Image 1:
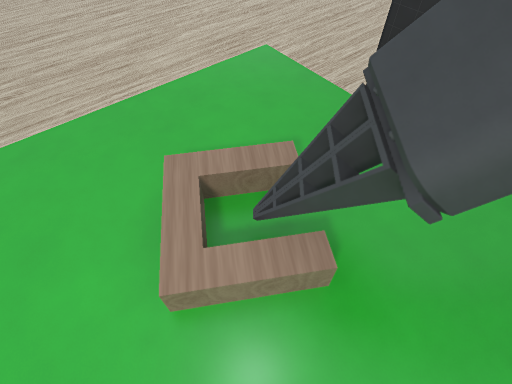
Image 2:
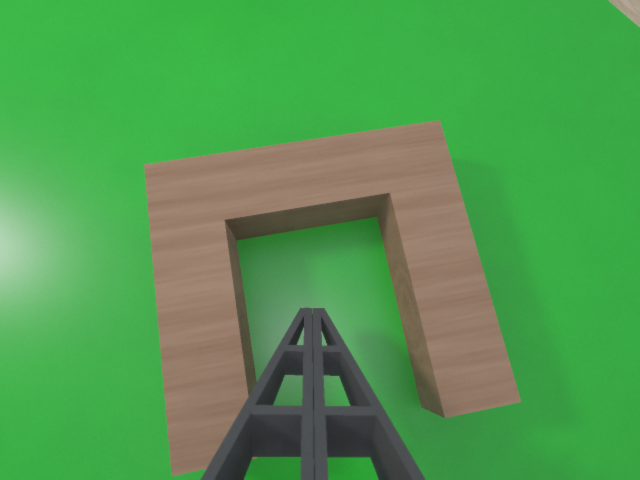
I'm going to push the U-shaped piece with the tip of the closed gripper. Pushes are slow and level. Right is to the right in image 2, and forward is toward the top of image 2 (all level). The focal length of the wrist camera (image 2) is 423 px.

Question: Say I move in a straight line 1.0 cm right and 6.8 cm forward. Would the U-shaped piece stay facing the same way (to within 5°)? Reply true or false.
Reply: true
